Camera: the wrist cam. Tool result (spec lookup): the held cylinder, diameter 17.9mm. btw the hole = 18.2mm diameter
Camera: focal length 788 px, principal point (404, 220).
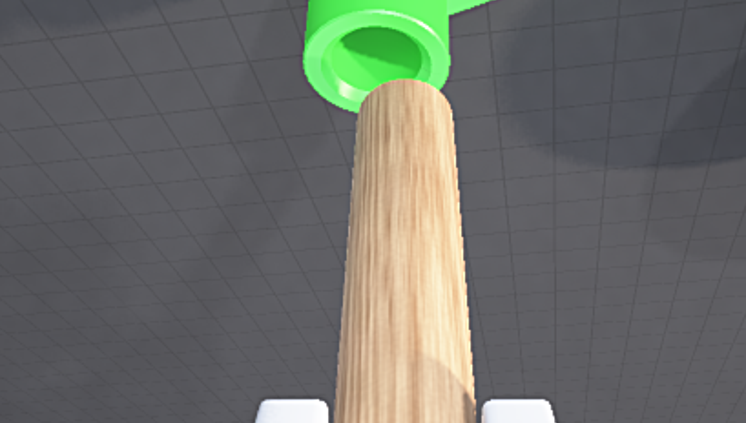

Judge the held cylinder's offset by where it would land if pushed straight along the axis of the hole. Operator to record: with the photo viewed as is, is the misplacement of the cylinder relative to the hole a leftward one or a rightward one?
Rightward

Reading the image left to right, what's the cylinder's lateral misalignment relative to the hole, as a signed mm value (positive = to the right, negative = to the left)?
+5.6 mm

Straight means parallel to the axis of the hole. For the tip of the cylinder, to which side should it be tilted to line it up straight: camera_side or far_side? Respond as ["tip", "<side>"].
["tip", "camera_side"]

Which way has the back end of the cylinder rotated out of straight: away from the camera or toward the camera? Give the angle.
Toward the camera, 14.7°
